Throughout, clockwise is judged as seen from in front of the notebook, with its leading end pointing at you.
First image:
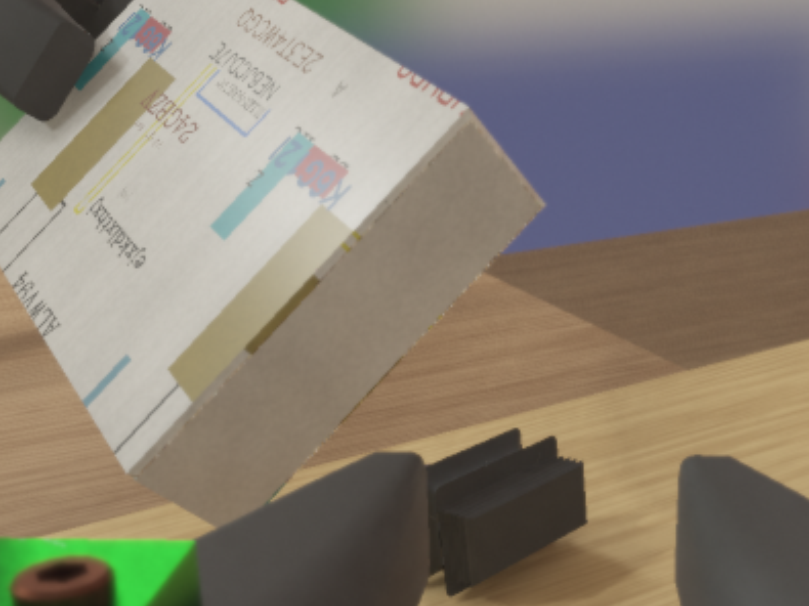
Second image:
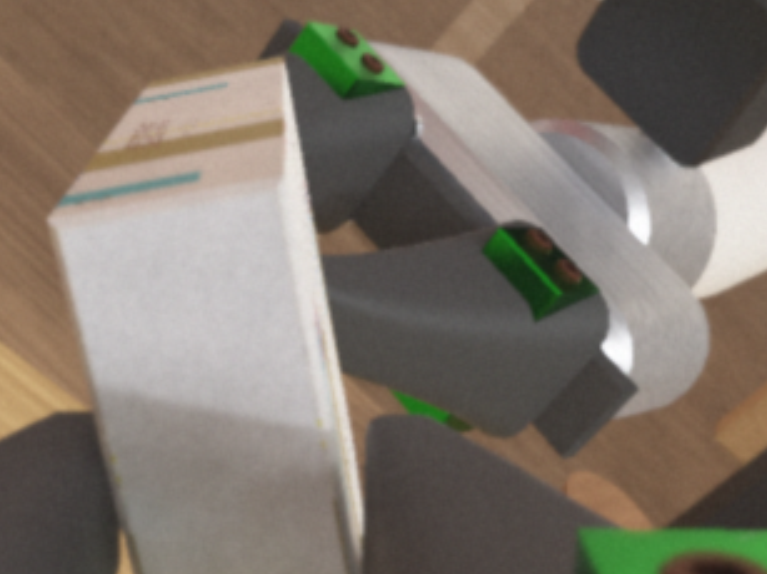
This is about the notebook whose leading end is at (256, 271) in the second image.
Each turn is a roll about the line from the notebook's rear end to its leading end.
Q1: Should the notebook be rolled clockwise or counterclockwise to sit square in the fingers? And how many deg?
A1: counterclockwise, 11°
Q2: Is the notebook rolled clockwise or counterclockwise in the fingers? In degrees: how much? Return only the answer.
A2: clockwise, 11°
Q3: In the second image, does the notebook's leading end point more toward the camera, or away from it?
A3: away
